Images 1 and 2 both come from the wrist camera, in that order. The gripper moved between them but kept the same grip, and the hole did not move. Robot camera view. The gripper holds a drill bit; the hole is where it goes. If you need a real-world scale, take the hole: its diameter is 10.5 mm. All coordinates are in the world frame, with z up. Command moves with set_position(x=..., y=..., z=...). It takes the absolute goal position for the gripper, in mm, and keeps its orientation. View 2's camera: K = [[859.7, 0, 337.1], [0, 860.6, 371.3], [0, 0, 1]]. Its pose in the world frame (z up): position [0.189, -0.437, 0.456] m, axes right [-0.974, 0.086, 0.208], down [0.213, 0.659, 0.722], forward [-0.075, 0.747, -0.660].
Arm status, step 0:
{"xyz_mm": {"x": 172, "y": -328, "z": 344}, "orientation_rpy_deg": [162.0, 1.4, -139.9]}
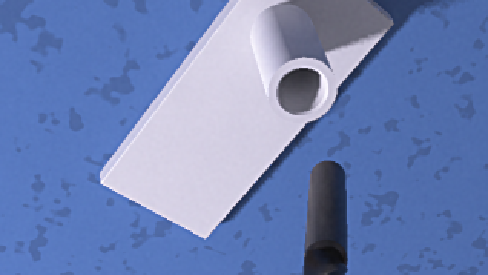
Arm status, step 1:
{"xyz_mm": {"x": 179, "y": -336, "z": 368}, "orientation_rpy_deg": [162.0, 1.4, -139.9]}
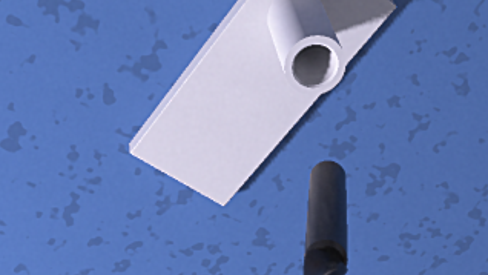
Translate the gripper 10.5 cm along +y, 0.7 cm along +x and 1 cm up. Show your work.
Now at {"x": 179, "y": -336, "z": 368}
Move by {"x": 7, "y": 105, "z": 10}
x: 179 + 7 = 186
y: -336 + 105 = -231
z: 368 + 10 = 378
=> set_position(x=186, y=-231, z=378)
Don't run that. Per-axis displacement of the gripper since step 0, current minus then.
{"x": 7, "y": -8, "z": 24}
